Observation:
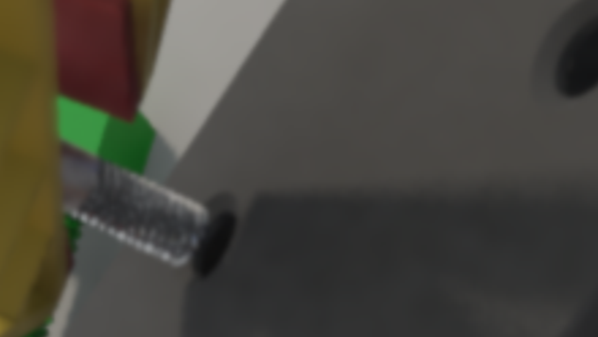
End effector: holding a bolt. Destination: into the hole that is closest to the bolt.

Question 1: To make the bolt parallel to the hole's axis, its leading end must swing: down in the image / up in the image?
Down
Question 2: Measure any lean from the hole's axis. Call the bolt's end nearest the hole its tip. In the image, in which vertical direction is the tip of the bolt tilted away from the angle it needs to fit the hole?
Up
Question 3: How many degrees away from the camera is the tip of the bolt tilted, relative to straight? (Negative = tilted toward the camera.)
-4°
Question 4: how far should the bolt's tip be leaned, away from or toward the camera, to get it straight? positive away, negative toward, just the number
+4°
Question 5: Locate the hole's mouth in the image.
(205, 239)
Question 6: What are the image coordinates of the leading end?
(190, 237)
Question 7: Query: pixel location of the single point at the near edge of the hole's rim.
(220, 247)
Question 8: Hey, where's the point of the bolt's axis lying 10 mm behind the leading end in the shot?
(97, 191)
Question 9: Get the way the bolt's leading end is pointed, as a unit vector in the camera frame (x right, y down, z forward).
[0.83, 0.39, 0.38]
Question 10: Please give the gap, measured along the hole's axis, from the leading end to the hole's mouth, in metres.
0.002
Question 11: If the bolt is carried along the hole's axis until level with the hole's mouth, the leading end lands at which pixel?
(203, 244)
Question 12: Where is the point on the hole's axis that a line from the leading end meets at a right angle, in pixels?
(192, 232)
